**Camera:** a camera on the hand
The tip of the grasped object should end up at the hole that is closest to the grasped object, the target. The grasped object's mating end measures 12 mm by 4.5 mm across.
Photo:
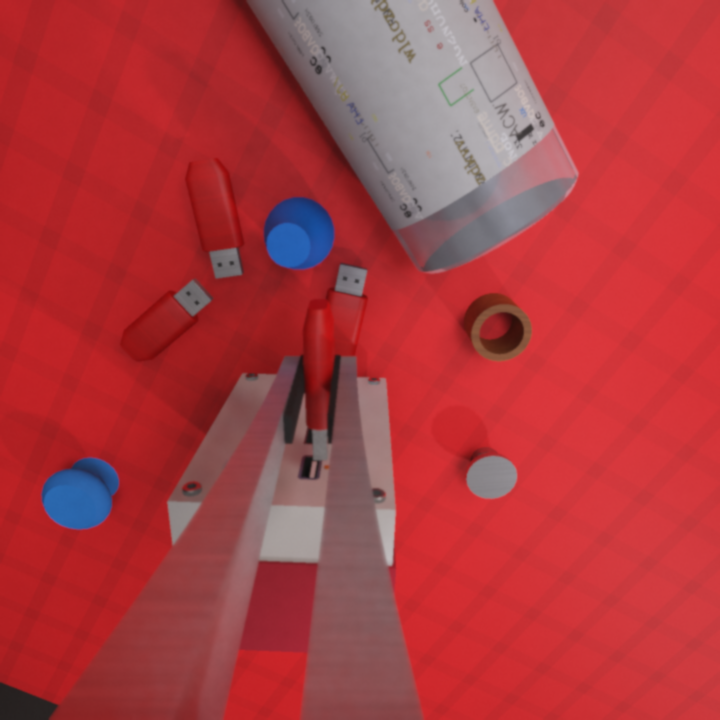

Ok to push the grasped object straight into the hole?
Not yet. Shift the grasped object 3.5 mm to the left and 2.0 mm away from the viewer. Then push it straight in.
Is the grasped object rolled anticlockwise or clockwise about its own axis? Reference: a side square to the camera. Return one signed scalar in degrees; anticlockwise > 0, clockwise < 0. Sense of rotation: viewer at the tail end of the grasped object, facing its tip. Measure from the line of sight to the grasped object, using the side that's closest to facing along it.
-5
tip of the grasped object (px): [321, 450]
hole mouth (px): [310, 467]
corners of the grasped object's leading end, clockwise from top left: [316, 440], [329, 440], [327, 460], [312, 460]
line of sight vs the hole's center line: 57°
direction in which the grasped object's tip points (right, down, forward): [0.00, 0.93, 0.37]
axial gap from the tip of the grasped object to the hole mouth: 7.4 mm
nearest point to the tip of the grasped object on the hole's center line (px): [310, 447]
